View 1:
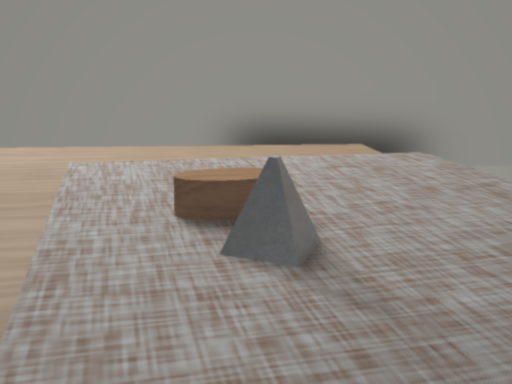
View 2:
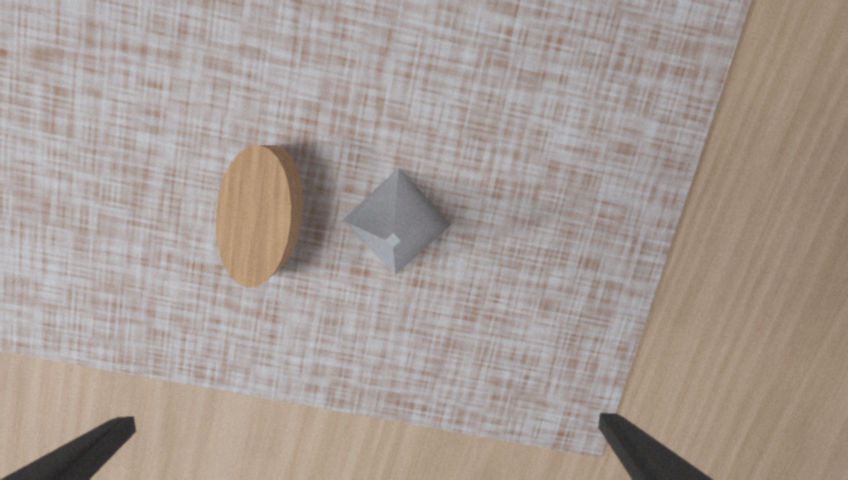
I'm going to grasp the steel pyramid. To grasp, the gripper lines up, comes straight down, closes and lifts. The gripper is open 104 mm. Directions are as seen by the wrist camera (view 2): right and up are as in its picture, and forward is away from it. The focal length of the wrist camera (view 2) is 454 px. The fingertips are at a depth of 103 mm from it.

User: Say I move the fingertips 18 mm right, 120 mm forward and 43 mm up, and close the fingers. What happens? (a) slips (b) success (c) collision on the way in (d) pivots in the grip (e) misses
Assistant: a

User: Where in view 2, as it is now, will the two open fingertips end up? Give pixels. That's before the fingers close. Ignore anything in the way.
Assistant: (330, 235) and (541, 235)

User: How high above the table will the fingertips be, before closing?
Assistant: 29 mm

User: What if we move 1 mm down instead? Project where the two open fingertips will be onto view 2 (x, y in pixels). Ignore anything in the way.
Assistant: (136, 425) and (597, 421)

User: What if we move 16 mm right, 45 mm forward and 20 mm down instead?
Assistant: (273, 428) and (592, 425)

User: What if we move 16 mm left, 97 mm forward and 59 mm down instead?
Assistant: (239, 469) and (477, 467)

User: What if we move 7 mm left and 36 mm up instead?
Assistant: (104, 261) and (566, 261)
